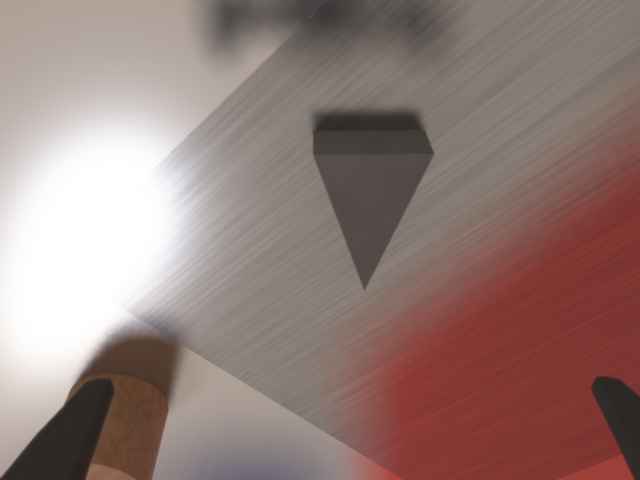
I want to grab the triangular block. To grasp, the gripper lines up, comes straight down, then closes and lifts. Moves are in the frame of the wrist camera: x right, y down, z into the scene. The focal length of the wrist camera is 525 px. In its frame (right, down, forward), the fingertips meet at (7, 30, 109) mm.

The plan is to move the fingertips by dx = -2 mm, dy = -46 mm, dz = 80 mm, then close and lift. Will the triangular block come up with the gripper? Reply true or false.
true

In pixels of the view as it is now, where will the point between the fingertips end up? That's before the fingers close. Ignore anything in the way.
(335, 194)

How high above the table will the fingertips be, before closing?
7 mm

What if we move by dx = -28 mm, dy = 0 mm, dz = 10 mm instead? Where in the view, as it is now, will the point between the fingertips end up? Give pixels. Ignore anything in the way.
(230, 370)

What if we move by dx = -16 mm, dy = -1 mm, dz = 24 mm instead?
(286, 352)

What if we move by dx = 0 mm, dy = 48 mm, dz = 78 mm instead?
(340, 459)

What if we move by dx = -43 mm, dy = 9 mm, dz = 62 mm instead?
(210, 359)
